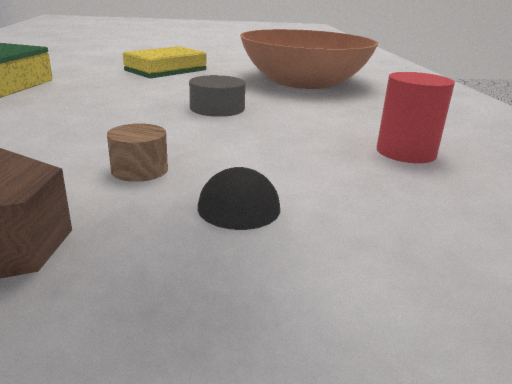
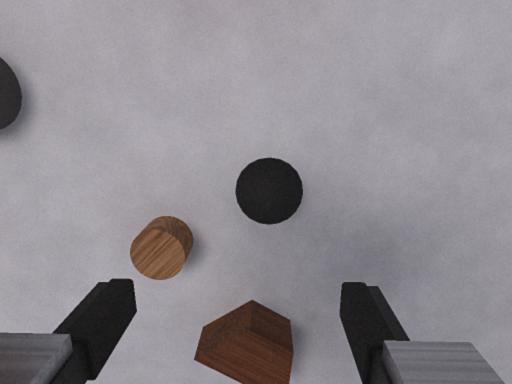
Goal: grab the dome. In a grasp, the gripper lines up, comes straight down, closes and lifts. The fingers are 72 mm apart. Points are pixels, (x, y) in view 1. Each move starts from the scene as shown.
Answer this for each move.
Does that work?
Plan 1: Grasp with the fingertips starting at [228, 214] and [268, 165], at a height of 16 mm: No
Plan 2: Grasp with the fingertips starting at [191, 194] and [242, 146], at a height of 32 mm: No
